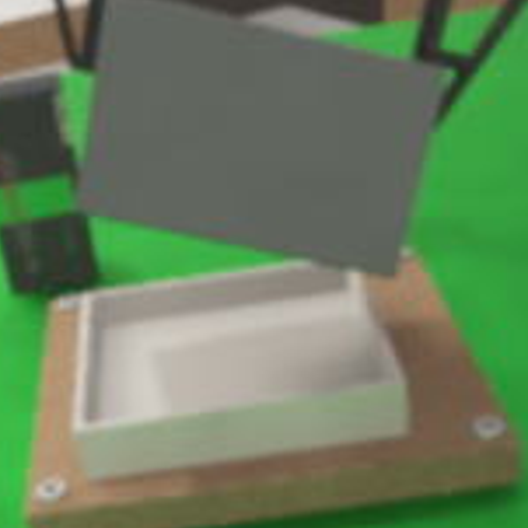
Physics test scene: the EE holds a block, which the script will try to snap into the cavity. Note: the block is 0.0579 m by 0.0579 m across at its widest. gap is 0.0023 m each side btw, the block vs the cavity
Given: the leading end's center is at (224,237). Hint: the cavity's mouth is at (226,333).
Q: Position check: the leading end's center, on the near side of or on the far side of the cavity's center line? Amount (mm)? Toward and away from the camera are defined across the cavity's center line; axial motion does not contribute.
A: 8.0 mm to the near side
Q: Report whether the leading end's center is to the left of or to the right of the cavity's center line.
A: Right
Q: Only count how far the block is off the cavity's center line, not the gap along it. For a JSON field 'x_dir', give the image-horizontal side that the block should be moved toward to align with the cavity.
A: left
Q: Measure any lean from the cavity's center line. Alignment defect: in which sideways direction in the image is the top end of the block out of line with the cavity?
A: Right
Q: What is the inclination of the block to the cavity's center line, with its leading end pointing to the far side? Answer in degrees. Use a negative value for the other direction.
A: -19
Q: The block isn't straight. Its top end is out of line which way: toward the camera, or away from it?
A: away
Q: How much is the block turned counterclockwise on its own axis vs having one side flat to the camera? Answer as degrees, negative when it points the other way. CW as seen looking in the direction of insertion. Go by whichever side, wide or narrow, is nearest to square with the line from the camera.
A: 5
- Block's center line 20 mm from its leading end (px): (245,131)
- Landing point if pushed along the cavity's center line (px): (238,348)
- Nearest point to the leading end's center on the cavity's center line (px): (212,224)
